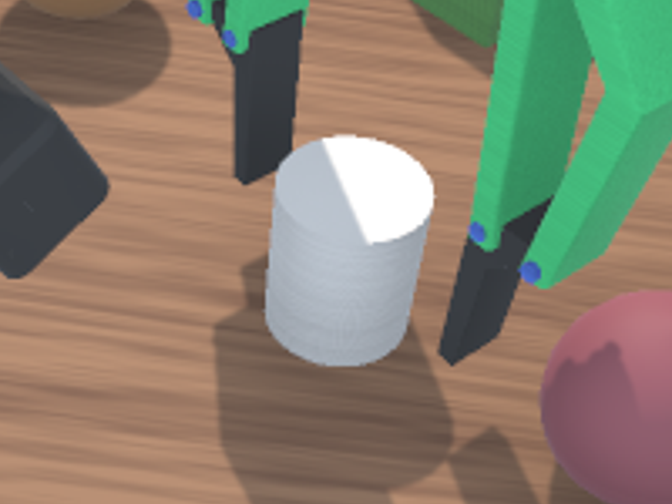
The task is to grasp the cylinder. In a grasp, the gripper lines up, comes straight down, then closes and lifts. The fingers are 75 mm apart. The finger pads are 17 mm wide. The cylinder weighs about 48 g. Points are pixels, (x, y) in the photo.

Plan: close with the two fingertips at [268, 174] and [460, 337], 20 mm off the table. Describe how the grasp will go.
It's held firmly, and lifts cleanly.
